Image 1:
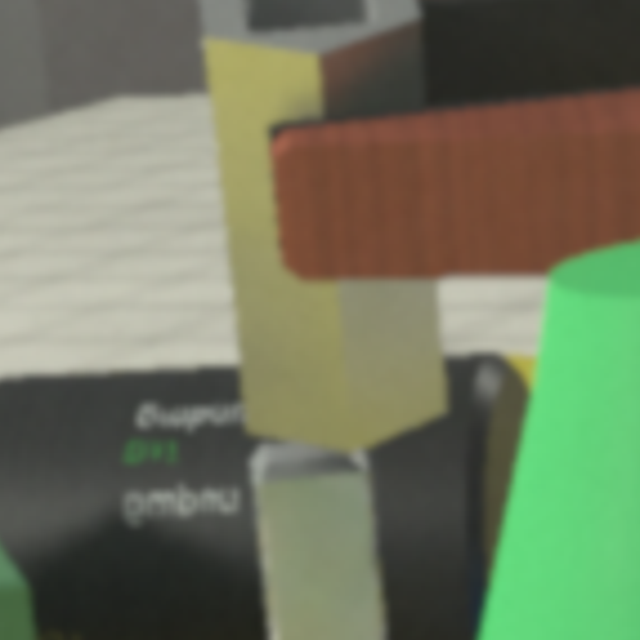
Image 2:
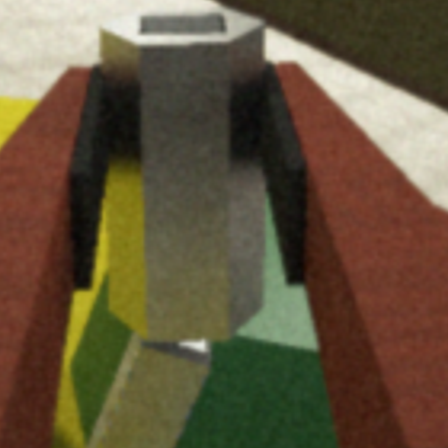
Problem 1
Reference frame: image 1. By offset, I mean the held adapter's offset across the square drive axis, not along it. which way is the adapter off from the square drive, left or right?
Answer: right
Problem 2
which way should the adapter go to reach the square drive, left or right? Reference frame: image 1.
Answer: left
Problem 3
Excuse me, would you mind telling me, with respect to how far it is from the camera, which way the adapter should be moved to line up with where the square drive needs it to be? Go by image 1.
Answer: Farther from the camera
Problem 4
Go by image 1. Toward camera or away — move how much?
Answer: 0.7 mm away from the camera.
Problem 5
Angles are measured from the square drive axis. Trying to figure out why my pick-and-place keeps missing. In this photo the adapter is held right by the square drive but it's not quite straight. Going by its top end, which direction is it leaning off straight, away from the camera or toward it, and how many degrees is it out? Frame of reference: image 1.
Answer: Toward the camera, 20.8°
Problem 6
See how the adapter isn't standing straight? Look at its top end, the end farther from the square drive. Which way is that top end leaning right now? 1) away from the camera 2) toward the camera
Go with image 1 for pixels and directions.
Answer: 2
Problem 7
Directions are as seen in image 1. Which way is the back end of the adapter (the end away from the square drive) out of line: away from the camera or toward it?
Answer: Toward it
